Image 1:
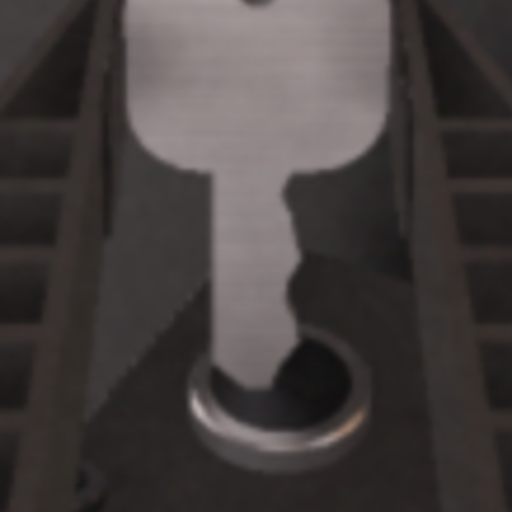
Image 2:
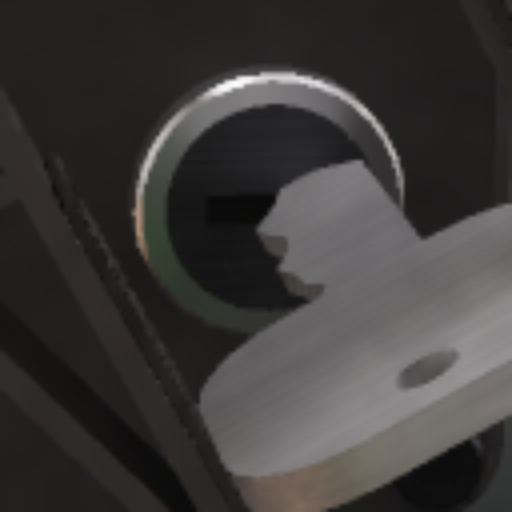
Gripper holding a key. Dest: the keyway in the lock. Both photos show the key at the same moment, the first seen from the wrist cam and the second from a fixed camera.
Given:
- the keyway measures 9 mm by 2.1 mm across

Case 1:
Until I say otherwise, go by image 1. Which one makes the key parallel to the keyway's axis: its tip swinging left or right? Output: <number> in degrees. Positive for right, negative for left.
0

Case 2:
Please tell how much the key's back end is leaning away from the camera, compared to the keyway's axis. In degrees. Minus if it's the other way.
-1

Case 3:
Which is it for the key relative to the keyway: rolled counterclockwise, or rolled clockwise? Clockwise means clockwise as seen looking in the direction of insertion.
Counterclockwise
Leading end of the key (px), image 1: (256, 380)
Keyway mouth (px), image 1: (280, 381)
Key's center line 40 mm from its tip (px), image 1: (257, 37)
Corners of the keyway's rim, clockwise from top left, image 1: (246, 360), (325, 388), (316, 402), (237, 373)
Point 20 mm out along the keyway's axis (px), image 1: (281, 213)
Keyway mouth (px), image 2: (271, 208)
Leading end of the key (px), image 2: (303, 190)
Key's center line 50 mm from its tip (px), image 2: (451, 411)
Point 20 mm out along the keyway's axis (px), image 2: (323, 291)
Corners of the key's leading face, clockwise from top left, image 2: (280, 188), (313, 170), (325, 192), (292, 211)
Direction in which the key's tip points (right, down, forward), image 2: [-0.14, -0.22, 0.96]
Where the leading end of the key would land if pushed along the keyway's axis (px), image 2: (302, 190)
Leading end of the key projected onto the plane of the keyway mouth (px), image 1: (256, 381)
